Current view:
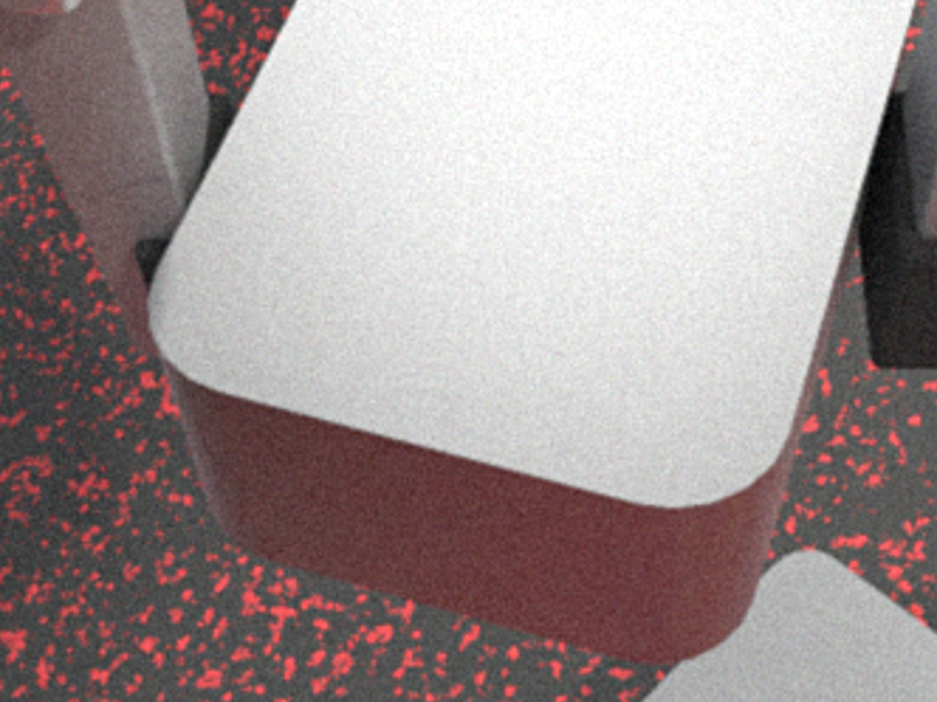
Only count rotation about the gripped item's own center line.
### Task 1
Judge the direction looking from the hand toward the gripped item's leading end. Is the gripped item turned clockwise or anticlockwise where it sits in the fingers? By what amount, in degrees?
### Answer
Clockwise, 17 deg
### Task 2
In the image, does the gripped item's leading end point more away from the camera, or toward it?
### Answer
Away
